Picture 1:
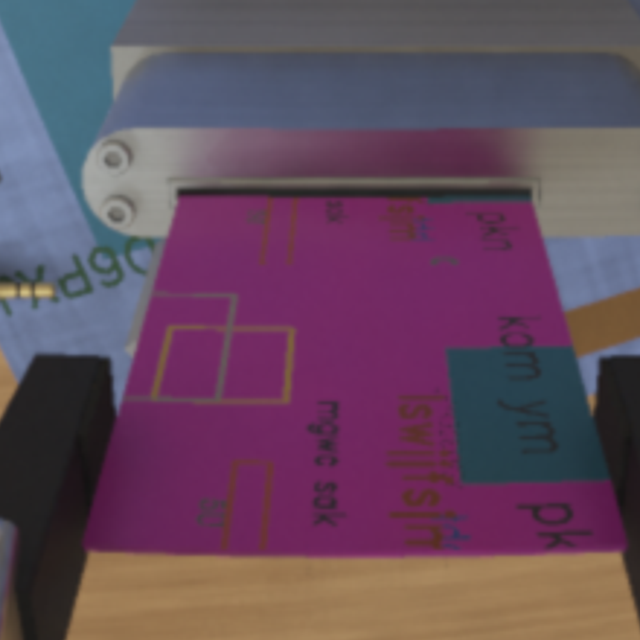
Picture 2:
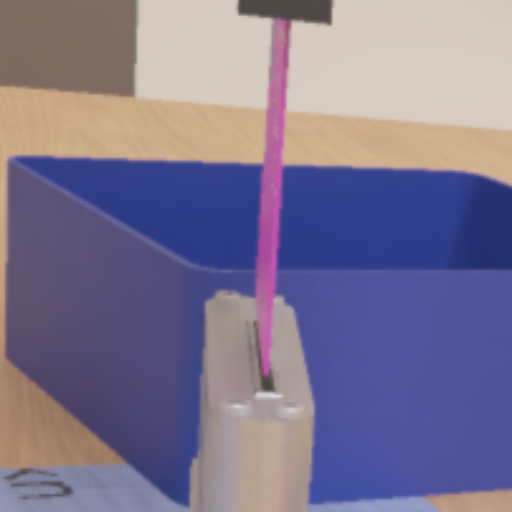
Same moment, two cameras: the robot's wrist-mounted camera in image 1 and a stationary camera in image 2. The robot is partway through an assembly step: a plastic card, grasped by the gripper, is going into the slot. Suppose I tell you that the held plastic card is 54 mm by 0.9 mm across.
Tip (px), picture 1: [354, 199]
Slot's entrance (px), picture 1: [354, 195]
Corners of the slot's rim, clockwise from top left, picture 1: [176, 187], [532, 187], [531, 201], [177, 201]
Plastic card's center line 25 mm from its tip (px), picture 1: [354, 274]
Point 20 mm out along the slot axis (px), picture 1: [354, 252]
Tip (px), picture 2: [261, 339]
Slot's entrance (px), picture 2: [263, 354]
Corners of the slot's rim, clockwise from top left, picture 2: [253, 320], [264, 321], [275, 392], [262, 391]
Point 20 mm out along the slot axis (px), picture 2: [269, 250]
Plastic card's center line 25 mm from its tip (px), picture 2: [269, 208]
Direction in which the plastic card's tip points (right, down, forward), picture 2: [-0.12, 0.93, 0.34]
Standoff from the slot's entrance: 3 mm
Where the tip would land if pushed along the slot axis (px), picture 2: [260, 353]
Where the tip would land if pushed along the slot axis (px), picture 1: [354, 191]
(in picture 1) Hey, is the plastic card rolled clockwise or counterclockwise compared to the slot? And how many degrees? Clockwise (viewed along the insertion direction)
0 degrees
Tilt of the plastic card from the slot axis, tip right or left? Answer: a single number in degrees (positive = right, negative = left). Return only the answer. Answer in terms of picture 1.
0
